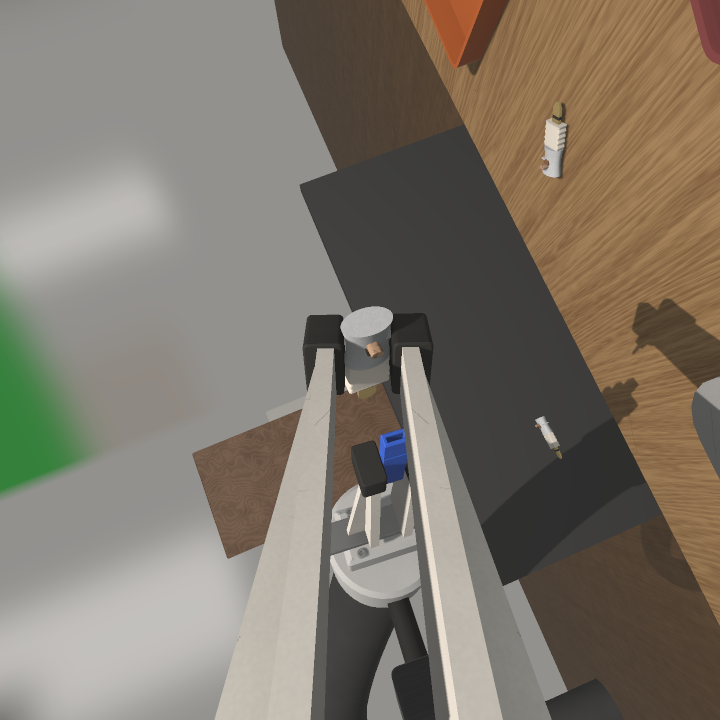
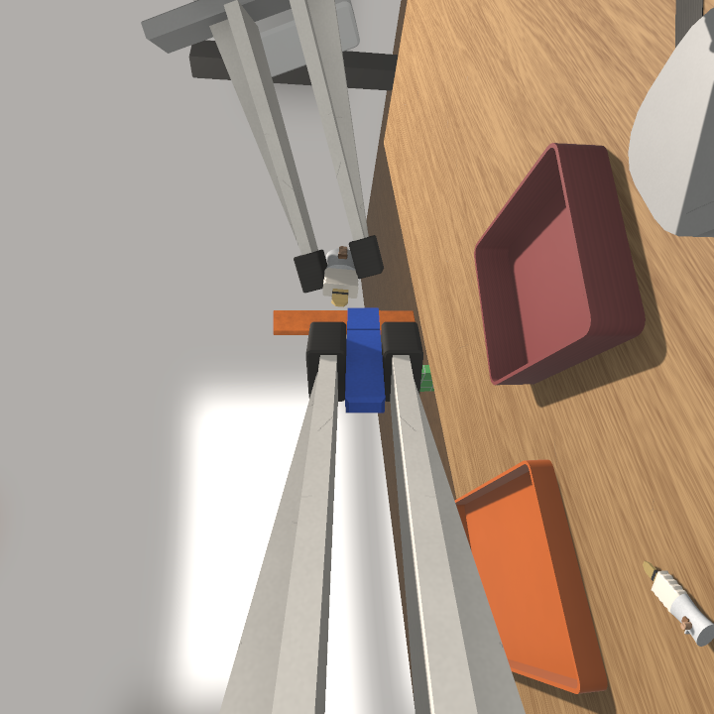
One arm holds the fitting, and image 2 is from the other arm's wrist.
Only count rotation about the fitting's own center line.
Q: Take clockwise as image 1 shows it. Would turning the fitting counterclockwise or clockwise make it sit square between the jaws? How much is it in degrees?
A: clockwise, 22°
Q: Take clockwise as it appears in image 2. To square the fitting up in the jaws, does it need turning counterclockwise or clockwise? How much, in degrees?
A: counterclockwise, 22°
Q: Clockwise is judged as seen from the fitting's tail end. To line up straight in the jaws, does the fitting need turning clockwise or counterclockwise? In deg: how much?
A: clockwise, 22°
